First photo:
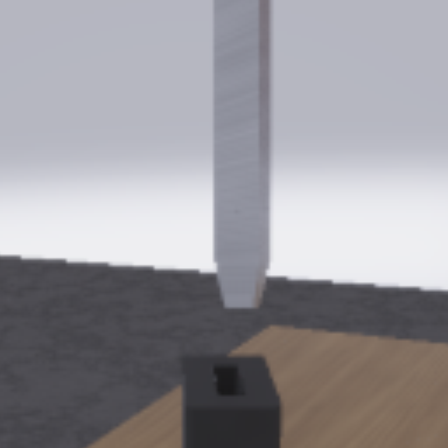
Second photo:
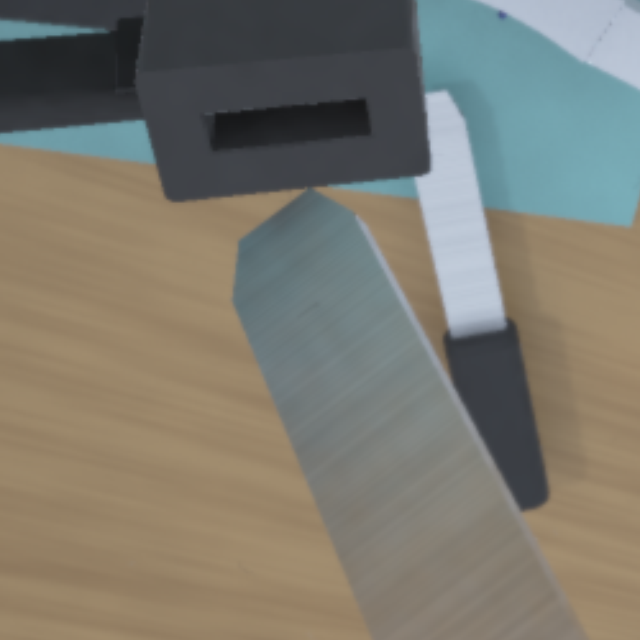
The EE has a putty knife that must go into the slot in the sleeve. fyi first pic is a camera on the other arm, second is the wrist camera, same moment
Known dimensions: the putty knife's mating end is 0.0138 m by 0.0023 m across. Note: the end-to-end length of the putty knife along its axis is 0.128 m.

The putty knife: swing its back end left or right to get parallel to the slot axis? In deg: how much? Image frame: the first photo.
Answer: right, 1°
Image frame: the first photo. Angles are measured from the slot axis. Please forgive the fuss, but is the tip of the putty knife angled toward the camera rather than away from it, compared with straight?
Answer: Yes
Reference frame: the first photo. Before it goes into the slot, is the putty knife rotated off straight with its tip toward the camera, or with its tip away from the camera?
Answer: It's rotated with its tip toward the camera.
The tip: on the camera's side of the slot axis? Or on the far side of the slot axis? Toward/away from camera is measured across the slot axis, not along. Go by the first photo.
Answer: camera's side
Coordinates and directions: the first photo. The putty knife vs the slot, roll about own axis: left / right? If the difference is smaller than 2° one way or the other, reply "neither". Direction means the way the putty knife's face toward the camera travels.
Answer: right
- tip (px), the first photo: [241, 308]
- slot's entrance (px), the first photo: [228, 379]
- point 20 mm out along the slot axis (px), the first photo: [230, 265]
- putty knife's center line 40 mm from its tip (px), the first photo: [241, 62]
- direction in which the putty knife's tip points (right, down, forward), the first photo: [0.01, 1.00, 0.09]
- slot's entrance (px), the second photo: [288, 126]
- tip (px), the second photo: [278, 217]
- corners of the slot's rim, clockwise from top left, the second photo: [203, 115], [365, 99], [371, 136], [211, 152]
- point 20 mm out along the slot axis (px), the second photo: [286, 242]
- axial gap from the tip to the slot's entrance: 13 mm
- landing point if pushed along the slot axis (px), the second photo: [280, 144]
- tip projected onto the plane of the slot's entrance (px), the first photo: [240, 381]
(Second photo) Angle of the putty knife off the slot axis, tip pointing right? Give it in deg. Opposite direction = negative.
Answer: -15
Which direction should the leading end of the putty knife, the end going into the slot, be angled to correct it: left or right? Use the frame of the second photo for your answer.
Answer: right
